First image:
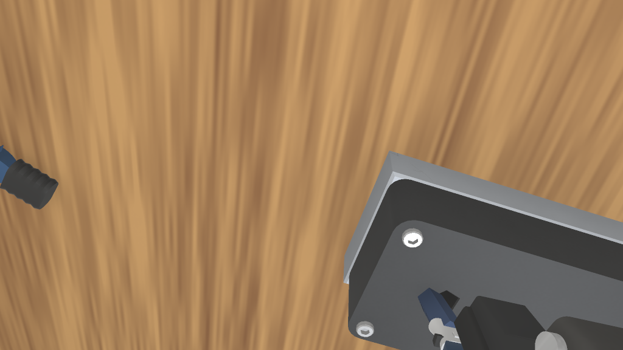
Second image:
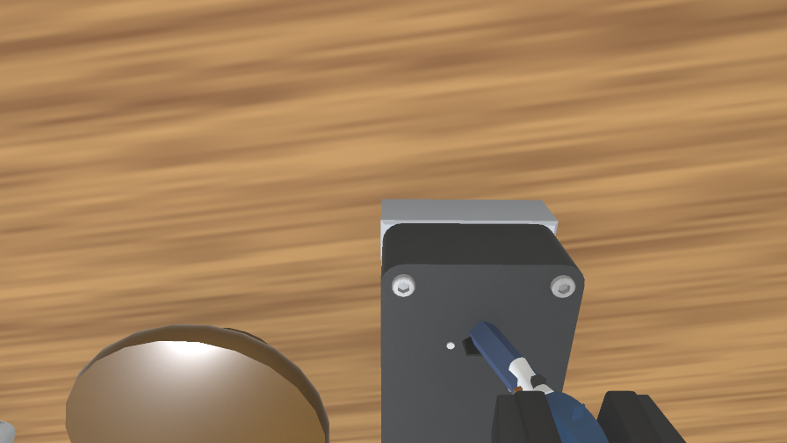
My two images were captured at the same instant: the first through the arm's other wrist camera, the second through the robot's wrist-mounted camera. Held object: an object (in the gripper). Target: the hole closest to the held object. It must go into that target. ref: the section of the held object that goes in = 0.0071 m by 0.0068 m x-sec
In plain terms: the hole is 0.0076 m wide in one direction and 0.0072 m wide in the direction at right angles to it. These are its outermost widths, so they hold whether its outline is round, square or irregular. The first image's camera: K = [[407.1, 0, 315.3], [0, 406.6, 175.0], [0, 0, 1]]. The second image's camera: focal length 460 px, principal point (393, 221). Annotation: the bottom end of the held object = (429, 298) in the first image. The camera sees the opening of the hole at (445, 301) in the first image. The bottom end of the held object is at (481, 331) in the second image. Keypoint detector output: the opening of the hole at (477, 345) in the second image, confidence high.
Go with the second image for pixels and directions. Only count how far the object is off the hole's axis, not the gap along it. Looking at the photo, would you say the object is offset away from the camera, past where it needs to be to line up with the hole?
No
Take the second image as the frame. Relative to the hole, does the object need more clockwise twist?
Yes.
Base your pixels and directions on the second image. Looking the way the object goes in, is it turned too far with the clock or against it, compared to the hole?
Against it
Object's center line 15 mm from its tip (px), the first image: (445, 326)
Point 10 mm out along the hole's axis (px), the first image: (451, 327)
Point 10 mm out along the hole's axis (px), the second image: (484, 373)
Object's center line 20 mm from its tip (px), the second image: (527, 387)
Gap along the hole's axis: 1.2 mm
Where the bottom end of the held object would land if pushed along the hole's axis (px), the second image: (480, 328)
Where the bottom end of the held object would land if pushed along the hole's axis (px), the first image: (428, 295)
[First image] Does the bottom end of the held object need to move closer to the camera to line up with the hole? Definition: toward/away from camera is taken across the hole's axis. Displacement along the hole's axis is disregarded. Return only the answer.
No
